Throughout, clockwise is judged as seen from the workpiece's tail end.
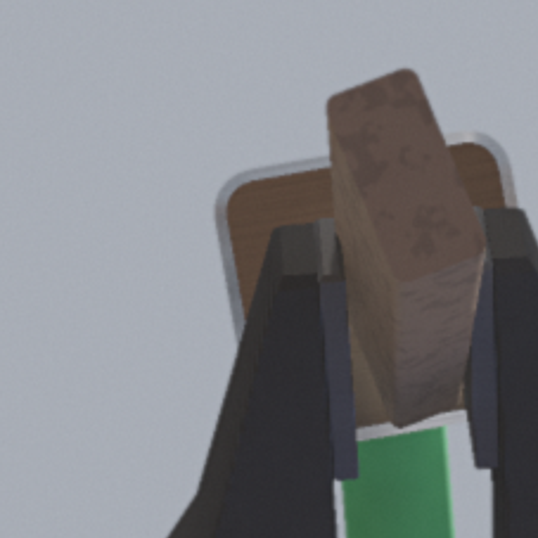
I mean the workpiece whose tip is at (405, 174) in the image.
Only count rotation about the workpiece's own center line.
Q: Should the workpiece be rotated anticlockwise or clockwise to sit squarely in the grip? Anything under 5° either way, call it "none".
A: Anticlockwise

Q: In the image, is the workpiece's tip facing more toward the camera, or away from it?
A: Toward
